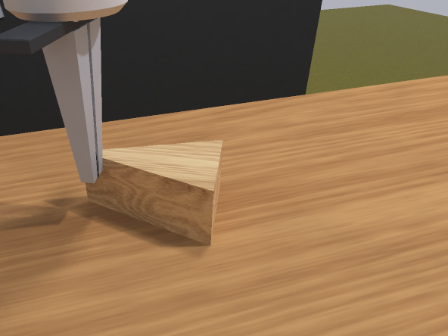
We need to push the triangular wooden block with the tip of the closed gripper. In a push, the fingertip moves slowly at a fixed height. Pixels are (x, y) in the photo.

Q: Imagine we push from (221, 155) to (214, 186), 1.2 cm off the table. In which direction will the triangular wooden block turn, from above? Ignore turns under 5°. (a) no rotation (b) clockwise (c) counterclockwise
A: b
